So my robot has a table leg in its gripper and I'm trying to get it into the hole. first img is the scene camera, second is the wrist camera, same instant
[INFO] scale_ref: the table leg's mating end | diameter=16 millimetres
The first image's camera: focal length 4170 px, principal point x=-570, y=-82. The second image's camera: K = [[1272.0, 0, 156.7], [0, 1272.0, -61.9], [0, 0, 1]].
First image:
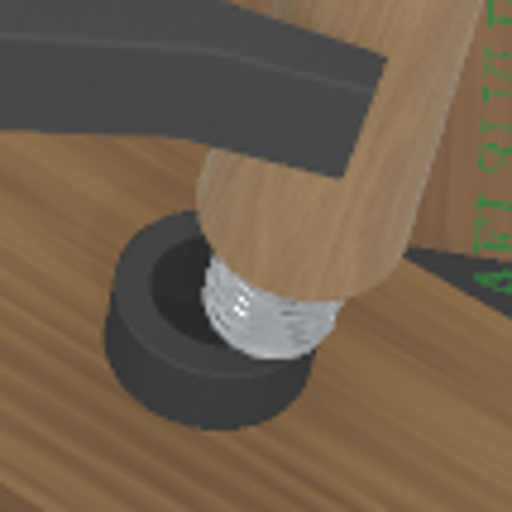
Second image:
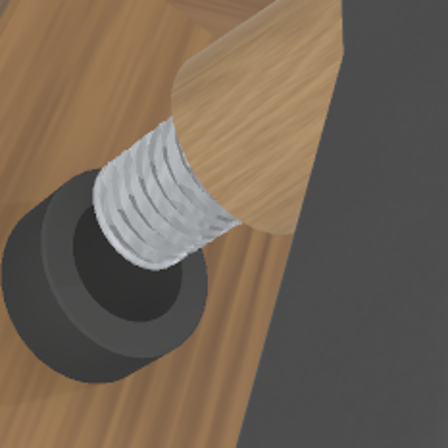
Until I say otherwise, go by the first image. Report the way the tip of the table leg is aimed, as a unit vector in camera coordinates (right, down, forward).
[-0.02, 0.57, 0.82]
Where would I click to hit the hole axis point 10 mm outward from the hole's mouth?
x=230, y=239
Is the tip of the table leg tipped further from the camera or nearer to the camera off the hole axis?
further
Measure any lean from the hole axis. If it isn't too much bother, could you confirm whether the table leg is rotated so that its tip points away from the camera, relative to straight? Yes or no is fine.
Yes
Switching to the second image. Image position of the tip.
x=138, y=214
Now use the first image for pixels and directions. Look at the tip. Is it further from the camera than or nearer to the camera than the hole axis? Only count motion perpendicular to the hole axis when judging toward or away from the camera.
nearer
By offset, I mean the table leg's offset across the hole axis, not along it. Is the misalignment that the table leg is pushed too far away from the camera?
No
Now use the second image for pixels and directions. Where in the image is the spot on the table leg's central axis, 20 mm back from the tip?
x=239, y=146
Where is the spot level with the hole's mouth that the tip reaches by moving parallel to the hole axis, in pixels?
x=134, y=217
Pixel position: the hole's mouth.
x=128, y=258
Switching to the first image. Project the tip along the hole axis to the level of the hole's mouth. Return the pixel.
x=266, y=309
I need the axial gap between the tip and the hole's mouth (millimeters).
1.0
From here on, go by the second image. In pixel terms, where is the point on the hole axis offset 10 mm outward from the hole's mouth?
x=171, y=229
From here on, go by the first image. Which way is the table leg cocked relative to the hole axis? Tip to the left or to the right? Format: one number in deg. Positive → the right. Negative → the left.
-4
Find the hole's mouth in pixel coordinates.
x=219, y=290
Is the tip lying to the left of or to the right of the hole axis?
right
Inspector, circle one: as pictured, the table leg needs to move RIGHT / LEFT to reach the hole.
Left
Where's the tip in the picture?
x=267, y=304
